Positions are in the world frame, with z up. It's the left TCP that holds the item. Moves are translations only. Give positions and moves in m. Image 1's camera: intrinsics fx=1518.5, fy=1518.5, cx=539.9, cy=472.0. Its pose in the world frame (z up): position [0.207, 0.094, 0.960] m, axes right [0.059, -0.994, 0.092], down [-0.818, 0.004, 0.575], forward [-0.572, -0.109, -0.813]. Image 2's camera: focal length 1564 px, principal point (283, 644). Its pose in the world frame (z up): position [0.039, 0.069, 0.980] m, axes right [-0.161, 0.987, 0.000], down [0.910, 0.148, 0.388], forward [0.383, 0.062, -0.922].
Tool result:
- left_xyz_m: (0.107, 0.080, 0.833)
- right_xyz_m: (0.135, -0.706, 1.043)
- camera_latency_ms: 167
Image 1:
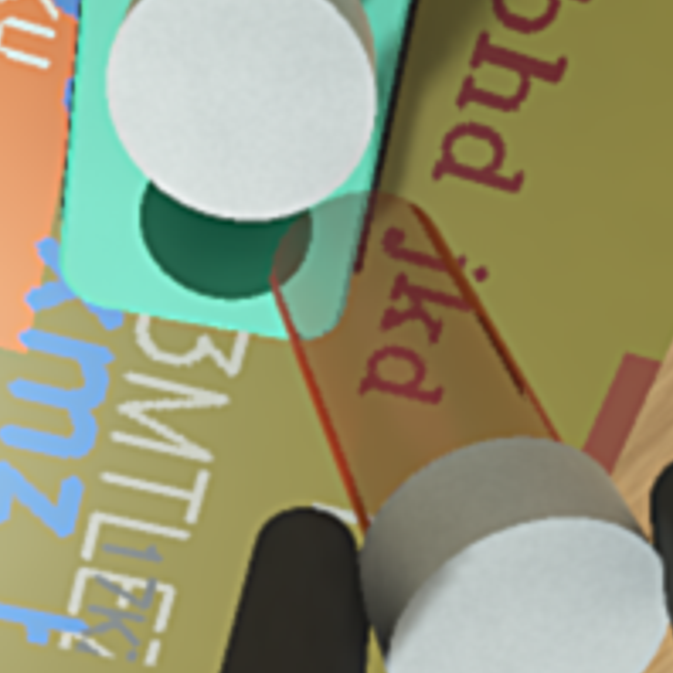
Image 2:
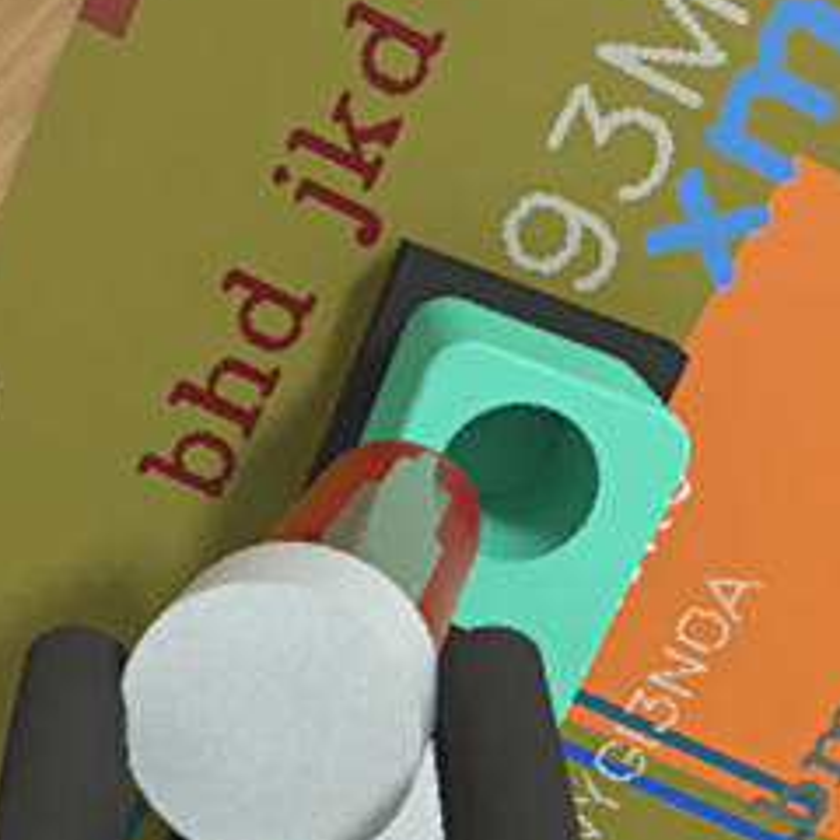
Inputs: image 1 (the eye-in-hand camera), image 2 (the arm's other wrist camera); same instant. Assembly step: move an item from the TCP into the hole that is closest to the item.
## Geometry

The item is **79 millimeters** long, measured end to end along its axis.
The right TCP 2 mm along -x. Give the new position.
(0.133, -0.706, 1.043)
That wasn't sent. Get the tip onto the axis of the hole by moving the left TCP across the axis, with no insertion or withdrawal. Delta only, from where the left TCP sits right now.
(-0.003, 0.020, 0.000)
